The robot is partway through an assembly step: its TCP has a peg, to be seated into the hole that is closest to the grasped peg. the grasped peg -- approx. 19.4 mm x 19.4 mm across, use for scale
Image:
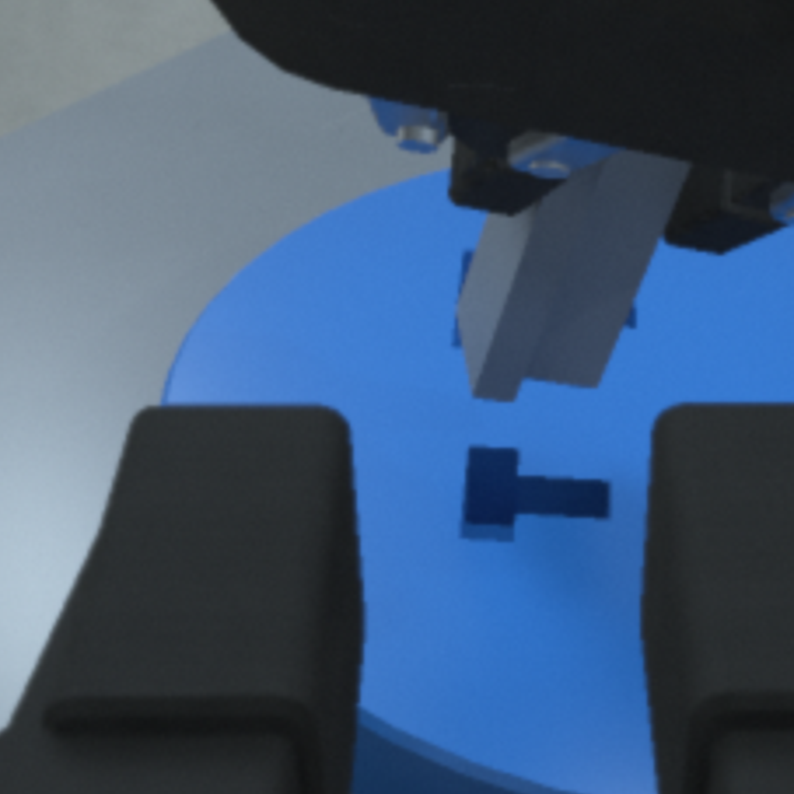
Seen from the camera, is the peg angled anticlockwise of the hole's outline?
Yes
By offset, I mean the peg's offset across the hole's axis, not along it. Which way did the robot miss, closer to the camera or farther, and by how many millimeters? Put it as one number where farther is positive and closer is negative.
+13 mm
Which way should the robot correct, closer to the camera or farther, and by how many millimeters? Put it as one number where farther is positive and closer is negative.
-13 mm
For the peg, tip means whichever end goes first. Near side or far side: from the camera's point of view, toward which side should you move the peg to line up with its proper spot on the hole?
Near side
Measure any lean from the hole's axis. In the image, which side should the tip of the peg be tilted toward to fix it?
Right
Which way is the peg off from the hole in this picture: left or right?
left
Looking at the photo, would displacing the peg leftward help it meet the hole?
No
